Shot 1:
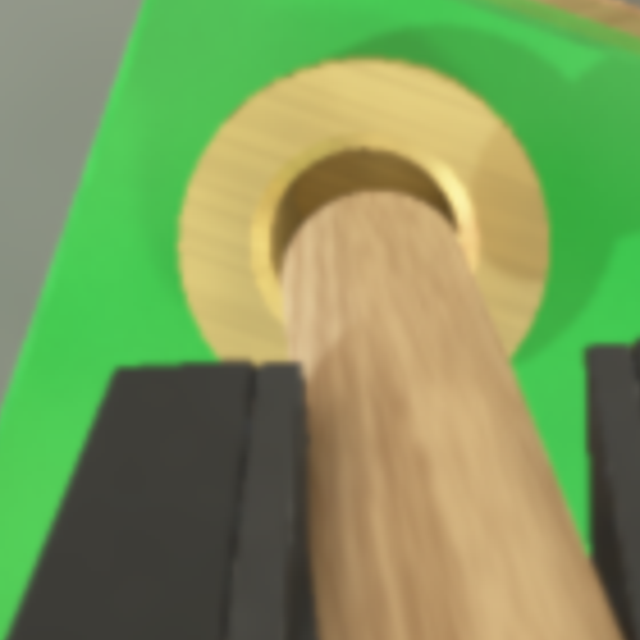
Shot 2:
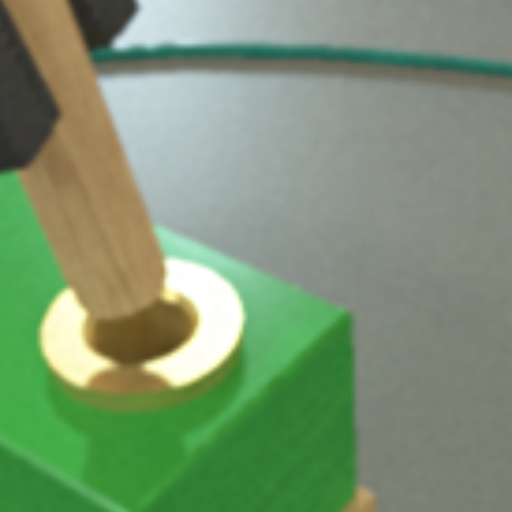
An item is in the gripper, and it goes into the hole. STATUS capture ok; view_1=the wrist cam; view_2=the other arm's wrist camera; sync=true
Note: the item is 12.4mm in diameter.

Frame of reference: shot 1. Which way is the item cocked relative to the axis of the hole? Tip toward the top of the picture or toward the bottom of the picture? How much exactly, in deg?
Up, 7°
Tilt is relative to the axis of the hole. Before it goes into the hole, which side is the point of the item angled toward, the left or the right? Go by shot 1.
It's angled toward the left.
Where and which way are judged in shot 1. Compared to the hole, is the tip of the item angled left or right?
Left.
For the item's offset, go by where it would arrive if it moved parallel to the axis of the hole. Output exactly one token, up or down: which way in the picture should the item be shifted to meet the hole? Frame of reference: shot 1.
up
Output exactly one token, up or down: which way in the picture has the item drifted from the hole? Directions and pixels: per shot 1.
down
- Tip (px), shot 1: [375, 282]
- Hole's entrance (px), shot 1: [364, 245]
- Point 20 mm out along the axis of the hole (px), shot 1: [355, 303]
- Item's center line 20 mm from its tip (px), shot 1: [403, 393]
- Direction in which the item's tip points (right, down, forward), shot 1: [-0.12, -0.19, 0.97]
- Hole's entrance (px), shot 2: [140, 323]
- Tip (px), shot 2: [121, 283]
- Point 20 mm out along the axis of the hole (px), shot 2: [118, 199]
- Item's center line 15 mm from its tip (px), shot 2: [84, 193]
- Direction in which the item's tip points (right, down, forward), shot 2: [0.25, 0.58, 0.77]
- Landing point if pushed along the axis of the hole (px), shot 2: [129, 326]
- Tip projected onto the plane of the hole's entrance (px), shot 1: [377, 262]
